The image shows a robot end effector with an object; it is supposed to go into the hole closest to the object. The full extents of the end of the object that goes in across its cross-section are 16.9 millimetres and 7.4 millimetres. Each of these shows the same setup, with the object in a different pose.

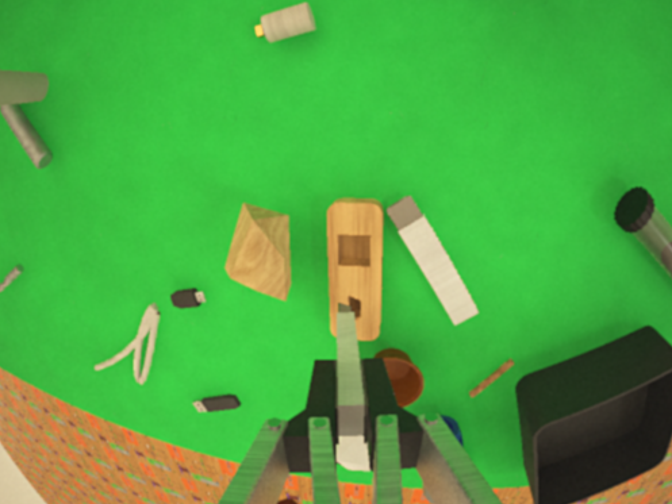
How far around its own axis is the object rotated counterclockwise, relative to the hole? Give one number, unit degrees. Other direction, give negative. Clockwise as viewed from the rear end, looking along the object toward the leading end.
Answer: 0.0
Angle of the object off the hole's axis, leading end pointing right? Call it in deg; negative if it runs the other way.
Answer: -9.5
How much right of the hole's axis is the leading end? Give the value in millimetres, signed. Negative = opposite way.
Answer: -5.0
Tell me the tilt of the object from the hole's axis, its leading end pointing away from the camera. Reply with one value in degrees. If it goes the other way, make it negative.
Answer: 2.3
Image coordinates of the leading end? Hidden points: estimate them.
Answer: (344, 314)
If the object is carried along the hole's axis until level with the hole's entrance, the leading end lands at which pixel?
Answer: (347, 305)

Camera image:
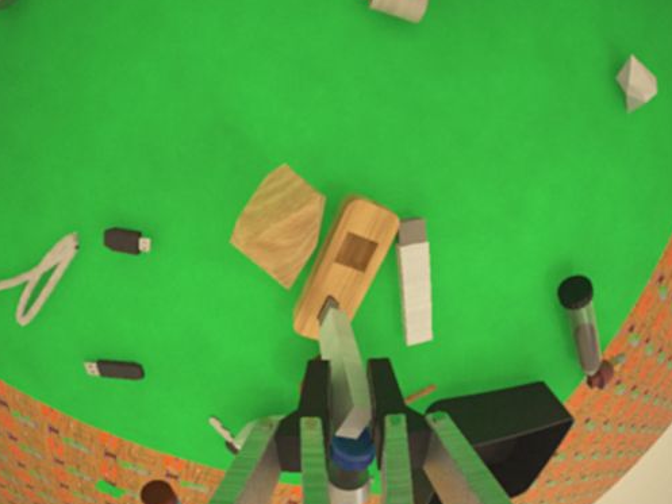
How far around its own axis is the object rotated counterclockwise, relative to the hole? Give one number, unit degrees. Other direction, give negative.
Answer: 0.0
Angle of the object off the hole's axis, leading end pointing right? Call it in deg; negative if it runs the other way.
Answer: 0.0
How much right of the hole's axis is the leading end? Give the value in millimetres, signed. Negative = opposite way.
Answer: 0.0
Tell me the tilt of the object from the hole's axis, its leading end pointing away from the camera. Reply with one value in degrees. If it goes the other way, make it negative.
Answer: 0.0
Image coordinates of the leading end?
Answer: (329, 309)
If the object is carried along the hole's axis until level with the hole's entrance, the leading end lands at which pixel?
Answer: (328, 309)

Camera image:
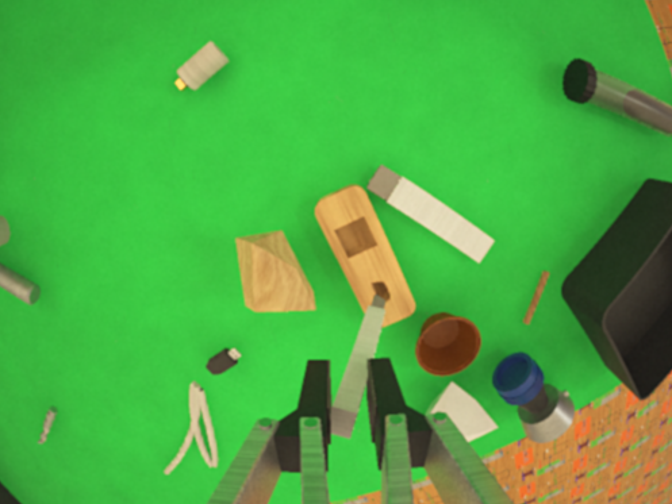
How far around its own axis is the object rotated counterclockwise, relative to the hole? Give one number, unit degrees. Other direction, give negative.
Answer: -33.9
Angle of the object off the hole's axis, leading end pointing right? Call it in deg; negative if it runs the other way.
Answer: 15.8
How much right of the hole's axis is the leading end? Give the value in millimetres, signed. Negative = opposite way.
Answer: -4.5
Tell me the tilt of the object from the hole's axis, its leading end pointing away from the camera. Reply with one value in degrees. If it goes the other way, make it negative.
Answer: -3.7
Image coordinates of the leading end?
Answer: (378, 306)
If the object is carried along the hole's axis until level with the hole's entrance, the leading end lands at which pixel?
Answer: (375, 297)

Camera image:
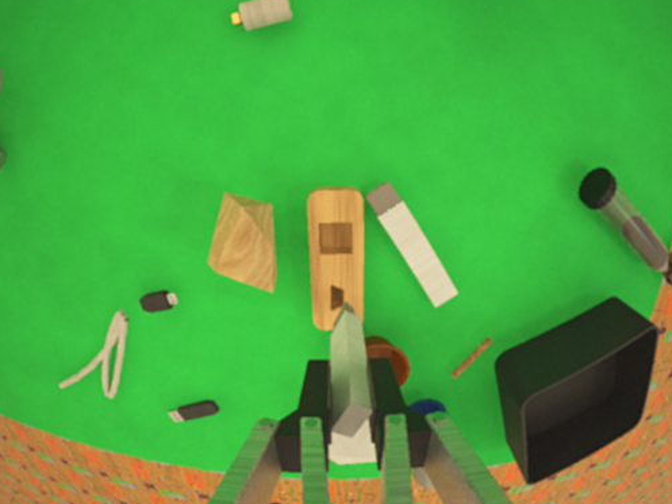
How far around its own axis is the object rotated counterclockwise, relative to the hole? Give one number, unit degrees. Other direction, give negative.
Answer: -27.5
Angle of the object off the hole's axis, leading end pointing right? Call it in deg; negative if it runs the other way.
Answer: 0.0
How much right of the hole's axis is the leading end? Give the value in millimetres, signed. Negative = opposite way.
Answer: 4.1
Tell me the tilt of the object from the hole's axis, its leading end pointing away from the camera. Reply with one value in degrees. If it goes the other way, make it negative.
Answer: 0.0
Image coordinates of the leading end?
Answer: (344, 314)
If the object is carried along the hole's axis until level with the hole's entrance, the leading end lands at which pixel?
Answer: (344, 305)
